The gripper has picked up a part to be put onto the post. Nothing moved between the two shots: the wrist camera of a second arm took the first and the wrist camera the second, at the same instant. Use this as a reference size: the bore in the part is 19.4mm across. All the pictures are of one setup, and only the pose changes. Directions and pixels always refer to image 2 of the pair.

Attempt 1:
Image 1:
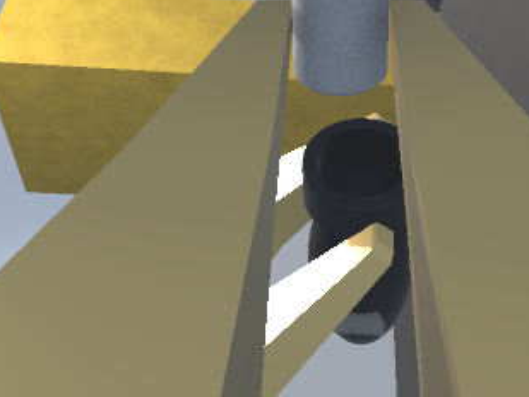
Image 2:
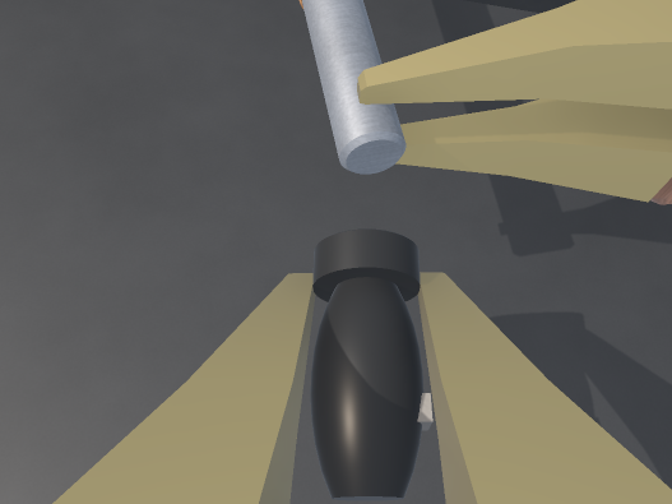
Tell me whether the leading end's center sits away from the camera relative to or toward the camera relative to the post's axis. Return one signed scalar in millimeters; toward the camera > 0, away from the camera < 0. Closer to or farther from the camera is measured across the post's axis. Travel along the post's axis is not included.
-3.4

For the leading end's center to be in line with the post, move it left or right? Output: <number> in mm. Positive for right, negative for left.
+7.8

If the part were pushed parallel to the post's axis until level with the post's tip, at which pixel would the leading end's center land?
[347, 172]

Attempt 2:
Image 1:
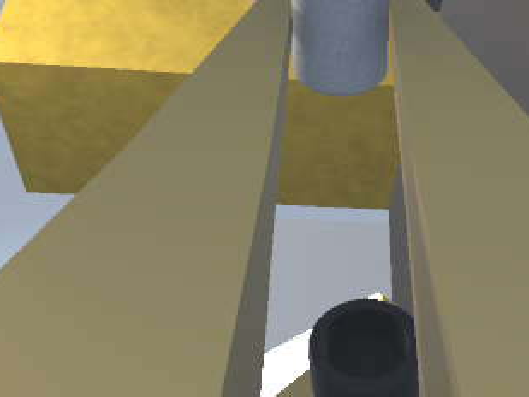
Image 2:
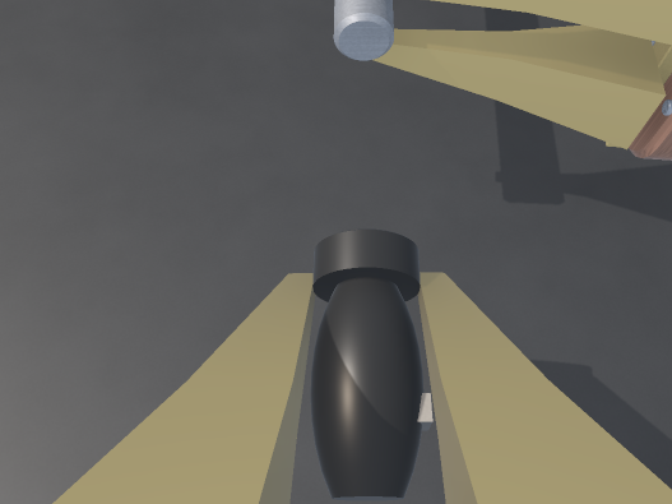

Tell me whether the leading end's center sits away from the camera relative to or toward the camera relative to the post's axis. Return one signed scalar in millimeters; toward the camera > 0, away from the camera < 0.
-5.9

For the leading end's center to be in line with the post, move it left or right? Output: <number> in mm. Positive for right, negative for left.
+0.1

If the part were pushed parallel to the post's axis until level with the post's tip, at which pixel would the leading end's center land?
[363, 56]

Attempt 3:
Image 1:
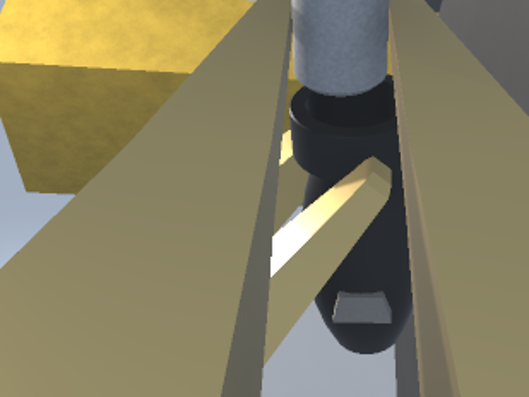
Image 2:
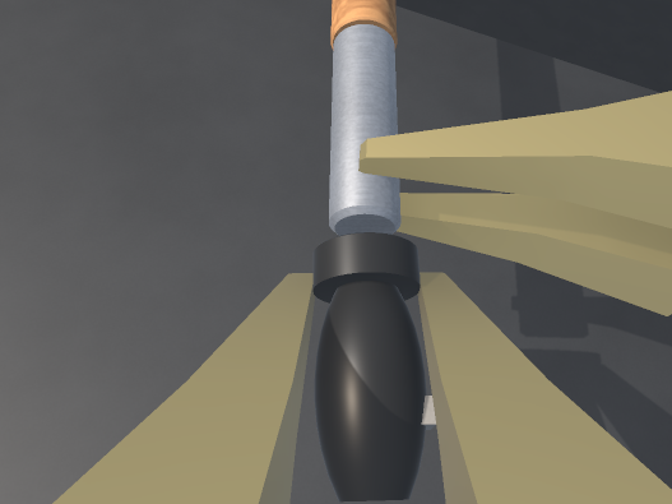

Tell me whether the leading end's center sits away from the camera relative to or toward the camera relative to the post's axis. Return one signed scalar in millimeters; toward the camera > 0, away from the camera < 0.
-3.0

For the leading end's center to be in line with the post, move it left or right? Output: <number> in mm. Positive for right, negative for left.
-0.1

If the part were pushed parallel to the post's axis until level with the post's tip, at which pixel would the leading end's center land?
[365, 234]
